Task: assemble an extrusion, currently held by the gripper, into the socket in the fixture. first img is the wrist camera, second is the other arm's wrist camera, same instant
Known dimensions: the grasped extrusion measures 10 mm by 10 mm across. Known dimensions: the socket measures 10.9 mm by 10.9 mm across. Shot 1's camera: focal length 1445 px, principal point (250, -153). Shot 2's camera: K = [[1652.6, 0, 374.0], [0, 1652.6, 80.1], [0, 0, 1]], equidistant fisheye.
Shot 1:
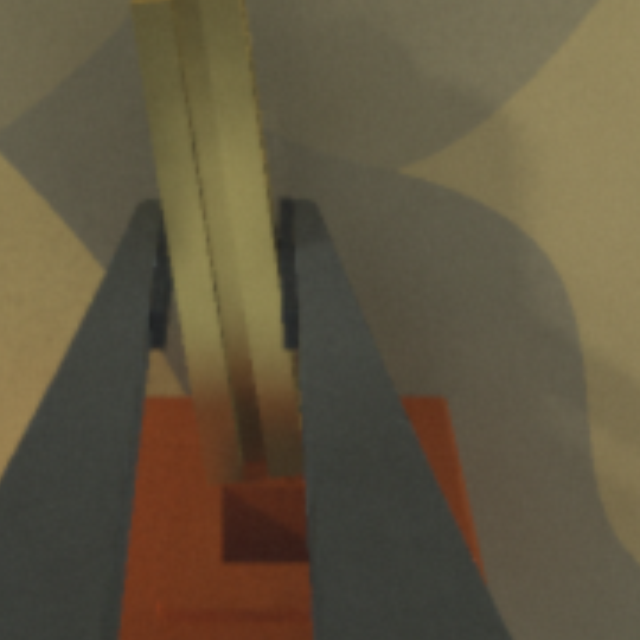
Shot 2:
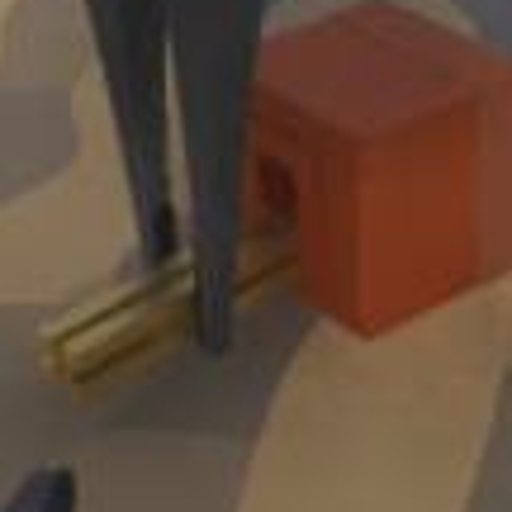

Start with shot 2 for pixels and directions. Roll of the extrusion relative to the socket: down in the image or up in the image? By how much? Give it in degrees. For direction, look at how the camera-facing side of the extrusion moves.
0 degrees
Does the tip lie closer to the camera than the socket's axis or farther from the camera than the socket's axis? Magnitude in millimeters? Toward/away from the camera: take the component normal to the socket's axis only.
4.6 mm farther
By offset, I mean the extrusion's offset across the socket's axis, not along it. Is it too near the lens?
No
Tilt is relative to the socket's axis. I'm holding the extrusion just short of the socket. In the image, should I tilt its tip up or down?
Down
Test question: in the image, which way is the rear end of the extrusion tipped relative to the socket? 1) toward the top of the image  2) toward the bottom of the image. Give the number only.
2
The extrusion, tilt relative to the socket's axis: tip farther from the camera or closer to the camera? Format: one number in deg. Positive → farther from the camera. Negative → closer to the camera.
6
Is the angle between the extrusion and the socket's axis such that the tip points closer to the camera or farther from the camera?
Farther
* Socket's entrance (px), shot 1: (278, 523)
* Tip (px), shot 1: (255, 447)
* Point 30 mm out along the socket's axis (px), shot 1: (279, 240)
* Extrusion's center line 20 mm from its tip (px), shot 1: (230, 274)
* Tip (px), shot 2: (281, 242)
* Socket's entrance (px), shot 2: (276, 185)
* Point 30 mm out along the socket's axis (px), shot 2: (134, 245)
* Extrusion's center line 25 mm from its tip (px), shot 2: (178, 300)
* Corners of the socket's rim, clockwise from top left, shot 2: (256, 147), (294, 170), (296, 224), (258, 200)
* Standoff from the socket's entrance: 0.8 mm
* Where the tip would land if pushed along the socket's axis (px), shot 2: (285, 240)
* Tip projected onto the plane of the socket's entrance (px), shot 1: (255, 454)
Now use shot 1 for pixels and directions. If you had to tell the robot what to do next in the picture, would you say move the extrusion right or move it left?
I'd say move it right.
